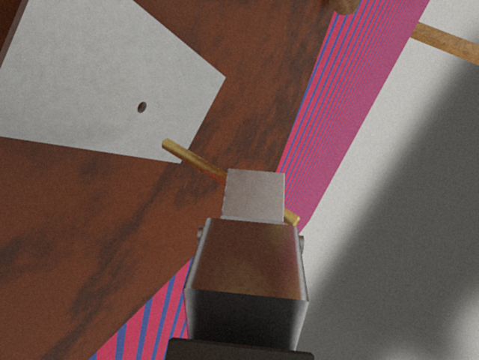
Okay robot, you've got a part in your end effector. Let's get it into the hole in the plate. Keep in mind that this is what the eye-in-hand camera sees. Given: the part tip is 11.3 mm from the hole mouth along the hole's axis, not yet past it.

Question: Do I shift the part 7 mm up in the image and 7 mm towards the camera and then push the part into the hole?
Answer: Yes. It's already straight, so go ahead.
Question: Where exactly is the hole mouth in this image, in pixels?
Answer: (142, 107)
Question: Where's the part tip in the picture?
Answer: (164, 142)
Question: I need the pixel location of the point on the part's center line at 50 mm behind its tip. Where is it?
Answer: (277, 210)
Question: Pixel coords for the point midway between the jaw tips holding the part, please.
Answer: (254, 189)
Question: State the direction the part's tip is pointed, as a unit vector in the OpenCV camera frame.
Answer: [-0.81, -0.49, 0.32]
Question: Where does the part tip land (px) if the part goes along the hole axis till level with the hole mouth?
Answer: (142, 128)
